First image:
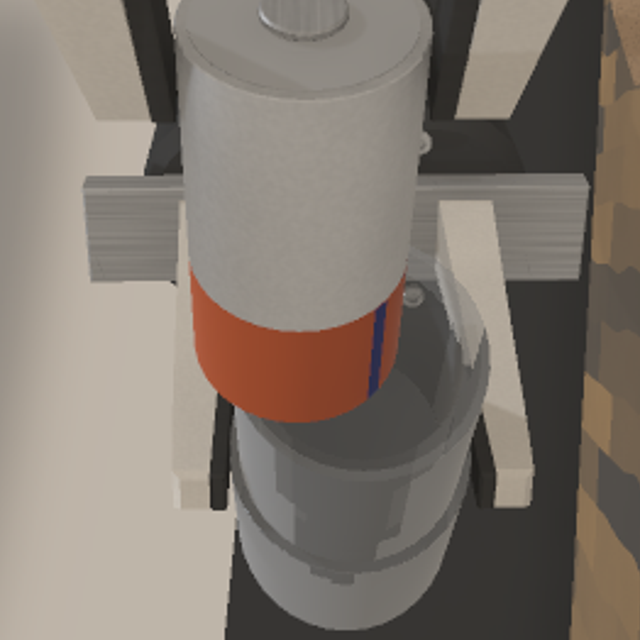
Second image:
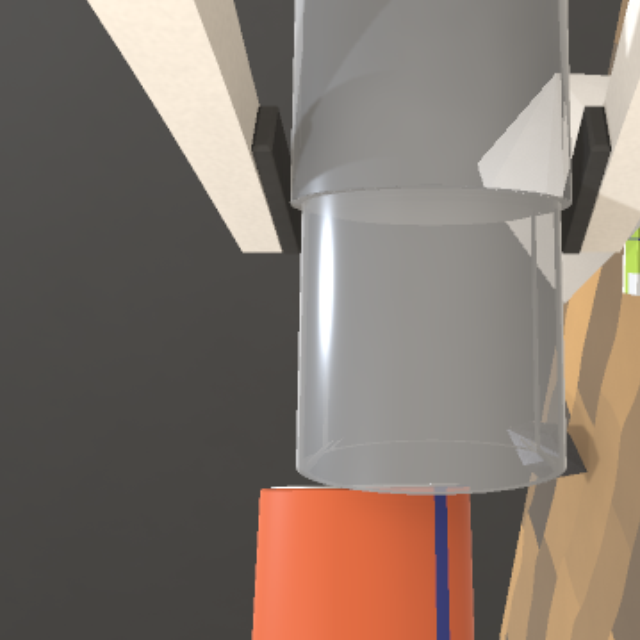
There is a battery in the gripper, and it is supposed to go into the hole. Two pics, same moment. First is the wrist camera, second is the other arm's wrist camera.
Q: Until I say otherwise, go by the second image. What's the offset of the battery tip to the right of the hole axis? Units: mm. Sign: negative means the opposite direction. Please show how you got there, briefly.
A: Tip at [366, 485], hole at [431, 462]
Gap along the axis ≈ 2.6 mm
Pushed straight in, it lands at [366, 463]
Its miss has a component of 64.9 px left
Scale that way ≈ 7.92 px/mm
Offset = 64.9 / 7.92 = 8.2 mm
=> -8.2
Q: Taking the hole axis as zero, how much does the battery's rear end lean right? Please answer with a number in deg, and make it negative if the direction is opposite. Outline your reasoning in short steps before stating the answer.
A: Tip at [366, 485]
10 mm back along its center line: [365, 572]
If it were straight, that would be at [365, 569]
The difference has a component of 0.7 px right
At about 8.18 px/mm, that's 0.7 / 8.18 = 0.1 mm
Its rear end leans asin(0.1 / 10) = 1° that way, so its tip points left
=> 1
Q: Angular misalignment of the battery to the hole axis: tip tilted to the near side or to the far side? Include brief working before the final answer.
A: Tip at [366, 485]
10 mm back along its center line: [365, 572]
If it were straight, that would be at [365, 569]
The difference has a component of 5.8 px to the near side
At about 2.78 px/mm, that's 5.8 / 2.78 = 2.1 mm
Its rear end leans asin(2.1 / 10) = 12° that way, so its tip points to the far side
=> far side
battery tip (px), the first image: [296, 334]
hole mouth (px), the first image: [359, 347]
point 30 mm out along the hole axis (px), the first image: [371, 224]
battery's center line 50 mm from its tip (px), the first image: [303, 16]
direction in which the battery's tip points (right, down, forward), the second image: [-0.02, -0.94, 0.34]
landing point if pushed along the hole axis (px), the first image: [296, 344]
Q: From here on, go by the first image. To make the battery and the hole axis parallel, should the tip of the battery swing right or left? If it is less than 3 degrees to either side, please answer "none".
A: none
